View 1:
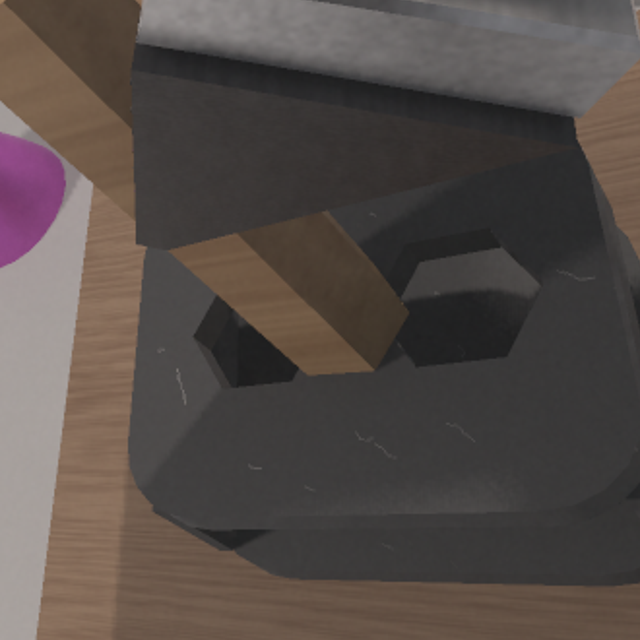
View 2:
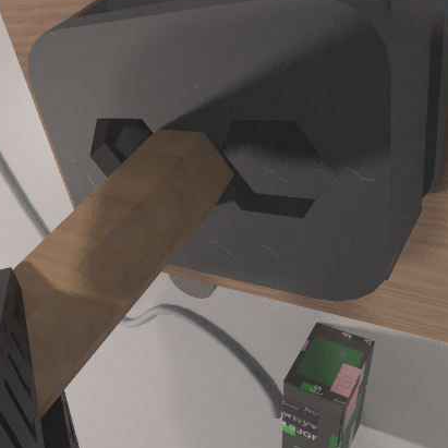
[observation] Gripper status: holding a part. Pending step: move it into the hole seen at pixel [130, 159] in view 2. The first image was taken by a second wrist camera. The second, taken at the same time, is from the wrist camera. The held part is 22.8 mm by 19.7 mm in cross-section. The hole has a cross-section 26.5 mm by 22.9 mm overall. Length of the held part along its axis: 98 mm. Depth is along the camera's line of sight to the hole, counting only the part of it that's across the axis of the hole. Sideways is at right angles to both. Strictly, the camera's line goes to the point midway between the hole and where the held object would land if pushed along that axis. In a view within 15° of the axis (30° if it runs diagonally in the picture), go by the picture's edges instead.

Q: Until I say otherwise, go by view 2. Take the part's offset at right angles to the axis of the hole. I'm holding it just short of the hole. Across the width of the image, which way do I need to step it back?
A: To the left.

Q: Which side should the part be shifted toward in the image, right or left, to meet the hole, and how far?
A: Left, 11.3 mm

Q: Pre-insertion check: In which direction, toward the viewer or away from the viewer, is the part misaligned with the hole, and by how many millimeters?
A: Toward the viewer, 11.0 mm

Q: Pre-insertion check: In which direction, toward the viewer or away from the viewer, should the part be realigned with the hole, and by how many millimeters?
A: Away from the viewer, 11.0 mm

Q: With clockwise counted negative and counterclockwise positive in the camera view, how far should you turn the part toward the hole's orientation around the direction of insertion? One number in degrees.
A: +3°
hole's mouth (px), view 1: (257,326)
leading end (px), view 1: (341,319)
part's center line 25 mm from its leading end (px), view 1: (275,252)
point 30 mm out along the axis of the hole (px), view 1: (172,251)
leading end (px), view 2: (186,168)
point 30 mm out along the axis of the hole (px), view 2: (57,230)
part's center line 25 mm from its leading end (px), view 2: (127,232)
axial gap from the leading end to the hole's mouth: 0.1 mm
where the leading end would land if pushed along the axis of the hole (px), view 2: (187,167)
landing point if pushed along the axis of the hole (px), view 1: (341,319)

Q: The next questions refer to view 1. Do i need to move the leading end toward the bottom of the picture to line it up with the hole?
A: yes
